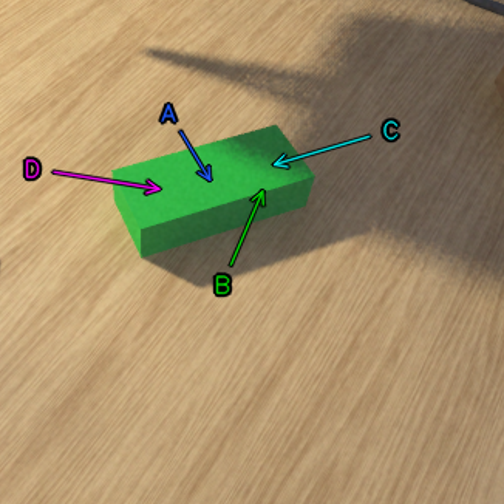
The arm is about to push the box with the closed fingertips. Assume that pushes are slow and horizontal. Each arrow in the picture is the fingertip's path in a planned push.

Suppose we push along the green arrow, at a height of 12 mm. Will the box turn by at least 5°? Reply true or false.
true

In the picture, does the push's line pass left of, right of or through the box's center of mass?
Right of it

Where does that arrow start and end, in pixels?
From (230, 265) to (262, 191)
